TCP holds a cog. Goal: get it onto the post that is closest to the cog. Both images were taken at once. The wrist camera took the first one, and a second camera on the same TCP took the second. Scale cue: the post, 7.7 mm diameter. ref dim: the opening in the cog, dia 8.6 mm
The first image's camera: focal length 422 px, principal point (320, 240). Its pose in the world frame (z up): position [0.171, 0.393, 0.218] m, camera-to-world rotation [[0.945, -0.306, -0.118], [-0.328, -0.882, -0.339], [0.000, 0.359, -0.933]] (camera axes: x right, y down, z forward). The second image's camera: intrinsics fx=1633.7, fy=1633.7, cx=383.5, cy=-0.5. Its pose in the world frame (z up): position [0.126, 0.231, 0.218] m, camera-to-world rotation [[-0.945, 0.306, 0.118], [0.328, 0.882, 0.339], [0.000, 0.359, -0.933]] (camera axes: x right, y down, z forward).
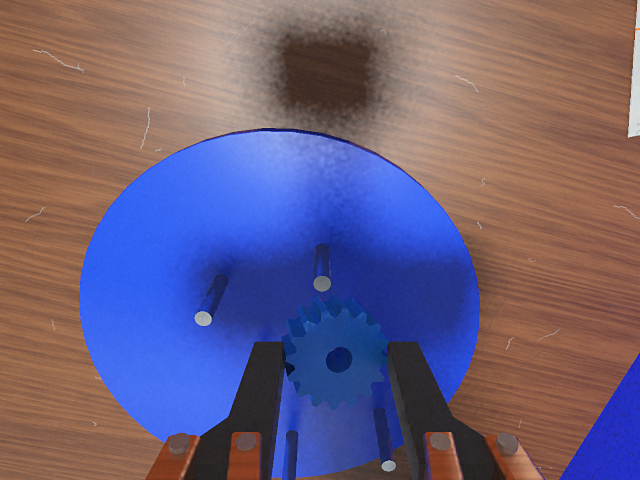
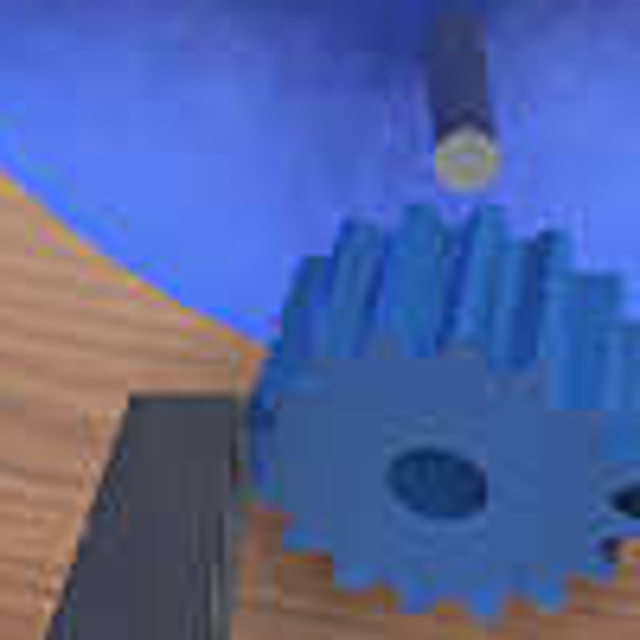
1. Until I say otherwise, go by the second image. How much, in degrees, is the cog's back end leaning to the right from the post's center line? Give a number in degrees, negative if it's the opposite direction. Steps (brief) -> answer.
Leading end at (465, 346)
10 mm back along its center line: (448, 429)
If it were straight, that would be at (471, 412)
The difference has a component of 24.5 px to the left
At about 11.85 px/mm, that's 24.5 / 11.85 = 2.1 mm
Its back end leans asin(2.1 / 10) = 12° that way, so its leading end points to the right
Answer: -12
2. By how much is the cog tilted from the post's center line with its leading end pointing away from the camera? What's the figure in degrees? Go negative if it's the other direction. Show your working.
Leading end at (465, 346)
10 mm back along its center line: (448, 429)
If it were straight, that would be at (471, 412)
The difference has a component of 18.0 px further from the camera
At about 9.96 px/mm, that's 18.0 / 9.96 = 1.8 mm
Its back end leans asin(1.8 / 10) = 10° that way, so its leading end points nearer to the camera
Answer: -10
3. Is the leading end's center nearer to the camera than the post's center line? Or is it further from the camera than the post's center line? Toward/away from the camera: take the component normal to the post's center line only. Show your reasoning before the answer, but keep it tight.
The second image: leading end at (465, 346), post at (466, 161)
The first image: leading end at (328, 340), post at (322, 283)
Let g be the gap along the axis, d the offset away from the second image's camera, and s the offset to the right in the second image
s ≈ -1.9 mm
In the second image it looks 16.4 mm out along the axis: 0.45 g + 0.89 d + 0.01 s = 16.4
In the first image it looks 19.8 mm out along the axis: 0.45 g - 0.89 d + 0.08 s = 19.8
Solving: g = 40.4 mm, d = -2.0 mm
Answer: nearer
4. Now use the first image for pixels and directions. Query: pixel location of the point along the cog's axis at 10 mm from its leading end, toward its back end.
(334, 352)
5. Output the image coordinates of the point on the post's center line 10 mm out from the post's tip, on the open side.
(322, 294)
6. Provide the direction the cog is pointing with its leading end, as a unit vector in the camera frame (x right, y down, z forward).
[-0.19, -0.16, 0.97]
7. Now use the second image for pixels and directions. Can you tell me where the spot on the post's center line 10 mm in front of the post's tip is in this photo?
(471, 203)
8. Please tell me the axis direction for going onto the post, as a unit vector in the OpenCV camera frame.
[0.00, -0.36, 0.93]
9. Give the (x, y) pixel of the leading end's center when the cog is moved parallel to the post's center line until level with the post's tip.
(449, 147)
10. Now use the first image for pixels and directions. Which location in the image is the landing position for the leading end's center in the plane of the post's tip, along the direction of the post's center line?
(326, 287)
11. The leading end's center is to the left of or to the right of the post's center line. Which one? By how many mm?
2.0 mm right
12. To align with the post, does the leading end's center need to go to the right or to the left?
left
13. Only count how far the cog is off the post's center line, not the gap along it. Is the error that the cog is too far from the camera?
Yes
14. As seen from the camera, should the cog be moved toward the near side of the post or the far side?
near
